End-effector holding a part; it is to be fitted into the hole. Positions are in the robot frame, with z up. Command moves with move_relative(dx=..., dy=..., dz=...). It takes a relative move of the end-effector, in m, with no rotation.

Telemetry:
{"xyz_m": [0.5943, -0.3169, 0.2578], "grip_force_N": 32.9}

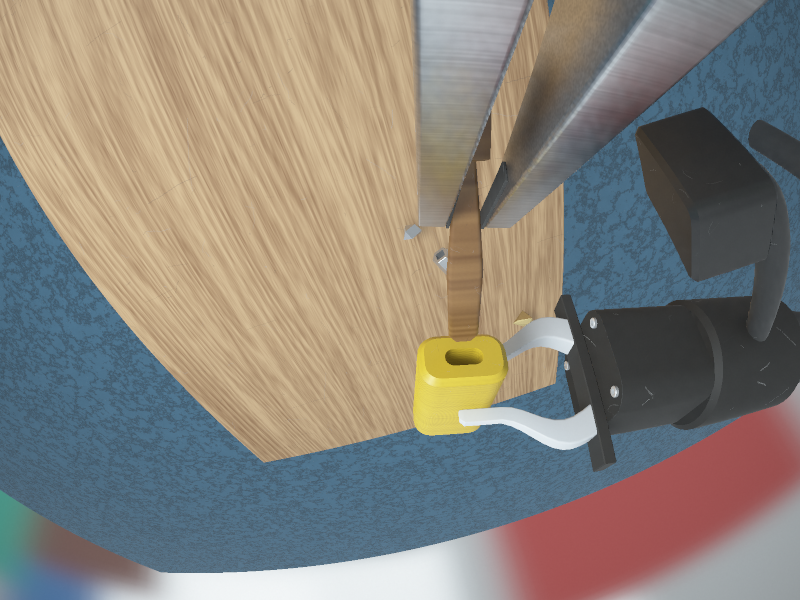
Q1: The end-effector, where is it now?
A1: [0.5943, -0.3169, 0.2578]
